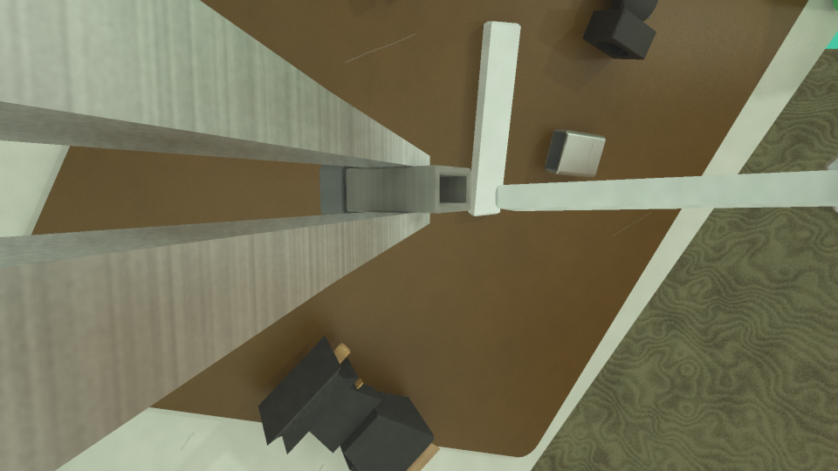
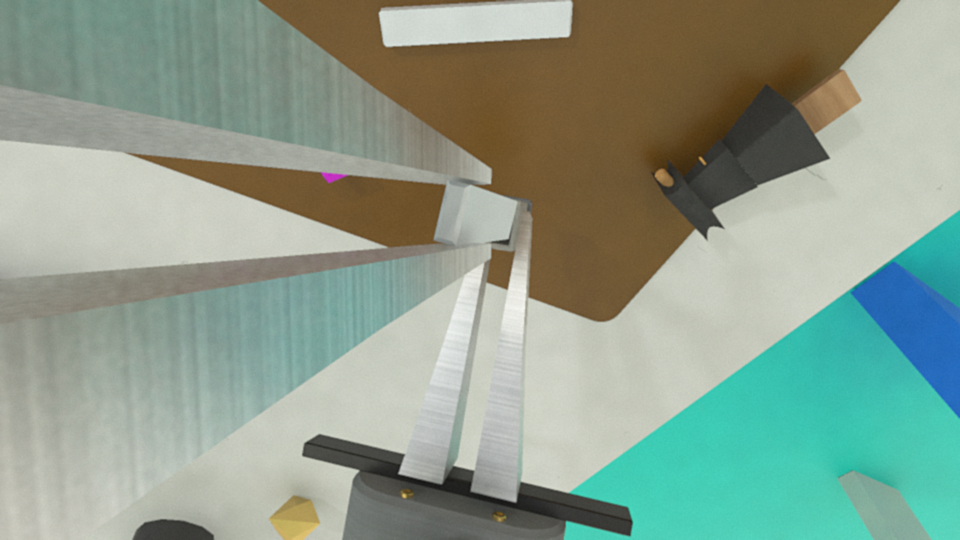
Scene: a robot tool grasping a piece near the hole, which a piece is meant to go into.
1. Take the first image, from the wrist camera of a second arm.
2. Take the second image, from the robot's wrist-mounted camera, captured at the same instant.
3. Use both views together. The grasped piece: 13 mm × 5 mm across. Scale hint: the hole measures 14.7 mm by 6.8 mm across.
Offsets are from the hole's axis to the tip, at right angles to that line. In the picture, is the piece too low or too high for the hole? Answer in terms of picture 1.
It's too low in the picture.
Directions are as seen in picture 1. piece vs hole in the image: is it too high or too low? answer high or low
low
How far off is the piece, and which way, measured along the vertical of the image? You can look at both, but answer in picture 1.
2.3 mm toward the bottom
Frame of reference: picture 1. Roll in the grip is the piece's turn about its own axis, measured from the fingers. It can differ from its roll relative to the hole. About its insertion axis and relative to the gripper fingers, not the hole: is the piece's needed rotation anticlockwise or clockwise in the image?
anticlockwise
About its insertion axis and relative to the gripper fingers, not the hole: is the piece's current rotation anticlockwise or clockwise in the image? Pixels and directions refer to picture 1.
clockwise
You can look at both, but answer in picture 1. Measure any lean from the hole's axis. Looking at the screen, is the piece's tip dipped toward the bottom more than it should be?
Yes
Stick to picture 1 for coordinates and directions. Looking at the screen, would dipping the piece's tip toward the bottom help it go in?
No
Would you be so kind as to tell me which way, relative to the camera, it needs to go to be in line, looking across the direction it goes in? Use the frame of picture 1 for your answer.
Toward the camera
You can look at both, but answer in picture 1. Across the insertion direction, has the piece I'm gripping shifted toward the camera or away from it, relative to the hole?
It has shifted away from the camera.
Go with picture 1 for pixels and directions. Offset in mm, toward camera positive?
-2.5 mm
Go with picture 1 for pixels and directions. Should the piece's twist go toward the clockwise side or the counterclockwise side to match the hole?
counterclockwise
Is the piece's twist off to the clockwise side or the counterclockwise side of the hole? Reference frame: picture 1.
clockwise
